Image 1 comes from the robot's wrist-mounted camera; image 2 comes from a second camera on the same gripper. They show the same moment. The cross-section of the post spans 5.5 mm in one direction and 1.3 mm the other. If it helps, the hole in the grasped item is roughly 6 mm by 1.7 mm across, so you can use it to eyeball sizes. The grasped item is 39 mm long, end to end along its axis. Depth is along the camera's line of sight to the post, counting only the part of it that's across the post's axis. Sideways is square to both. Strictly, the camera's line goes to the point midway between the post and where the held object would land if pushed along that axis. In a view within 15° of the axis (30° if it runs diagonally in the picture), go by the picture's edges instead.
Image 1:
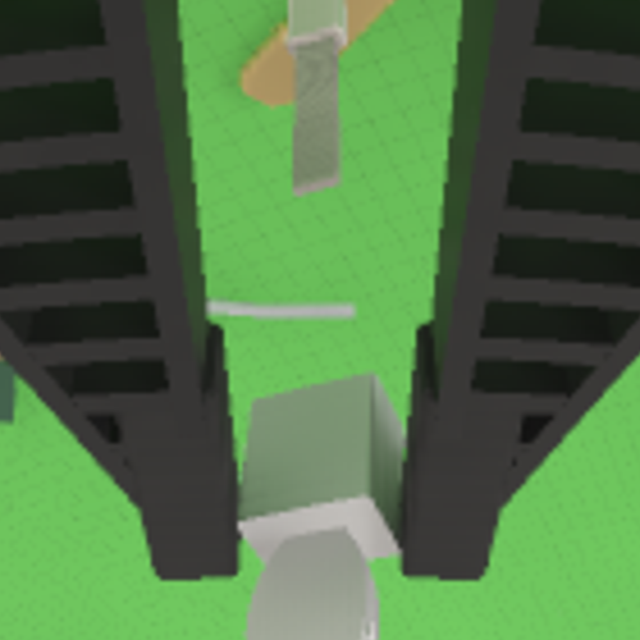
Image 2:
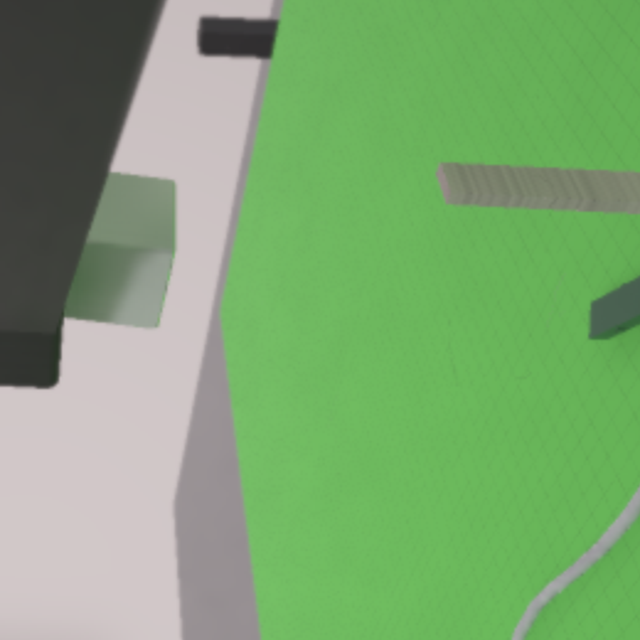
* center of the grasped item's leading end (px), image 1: (328, 413)
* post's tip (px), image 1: (316, 186)
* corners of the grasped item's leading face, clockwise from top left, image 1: (249, 398), (374, 369), (405, 430), (286, 455)
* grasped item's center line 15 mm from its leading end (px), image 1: (320, 517)
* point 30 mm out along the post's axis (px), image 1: (315, 364)
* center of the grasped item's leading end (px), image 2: (166, 254)
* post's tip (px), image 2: (443, 183)
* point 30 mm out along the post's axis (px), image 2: (144, 168)
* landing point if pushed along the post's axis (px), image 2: (398, 266)
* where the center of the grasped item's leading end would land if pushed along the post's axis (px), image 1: (327, 262)
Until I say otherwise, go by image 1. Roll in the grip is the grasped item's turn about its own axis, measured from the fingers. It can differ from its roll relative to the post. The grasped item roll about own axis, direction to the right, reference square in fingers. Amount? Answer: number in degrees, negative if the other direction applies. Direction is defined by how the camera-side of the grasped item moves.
-22
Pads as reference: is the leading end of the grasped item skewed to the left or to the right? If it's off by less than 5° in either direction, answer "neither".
neither
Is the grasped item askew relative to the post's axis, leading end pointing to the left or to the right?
right
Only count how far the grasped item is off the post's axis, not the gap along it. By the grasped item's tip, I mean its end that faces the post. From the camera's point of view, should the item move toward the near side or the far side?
Toward the near side.
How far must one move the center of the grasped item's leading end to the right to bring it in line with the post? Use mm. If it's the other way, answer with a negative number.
-1.3
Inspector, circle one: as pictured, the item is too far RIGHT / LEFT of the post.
Right
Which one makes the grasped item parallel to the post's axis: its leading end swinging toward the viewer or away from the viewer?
toward
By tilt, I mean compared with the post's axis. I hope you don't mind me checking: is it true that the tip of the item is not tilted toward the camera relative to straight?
Yes
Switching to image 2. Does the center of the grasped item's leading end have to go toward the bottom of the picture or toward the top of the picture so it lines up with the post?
up
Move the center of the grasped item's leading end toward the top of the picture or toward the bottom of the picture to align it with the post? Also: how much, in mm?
up, 8.4 mm
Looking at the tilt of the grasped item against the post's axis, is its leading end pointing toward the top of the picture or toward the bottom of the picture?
down
